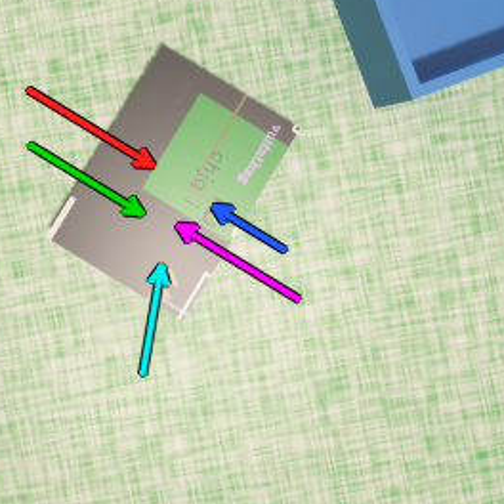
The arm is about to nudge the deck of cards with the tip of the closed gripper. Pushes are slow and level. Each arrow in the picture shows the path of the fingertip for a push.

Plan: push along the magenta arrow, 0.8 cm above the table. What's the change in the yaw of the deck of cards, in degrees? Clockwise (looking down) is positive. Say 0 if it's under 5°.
22
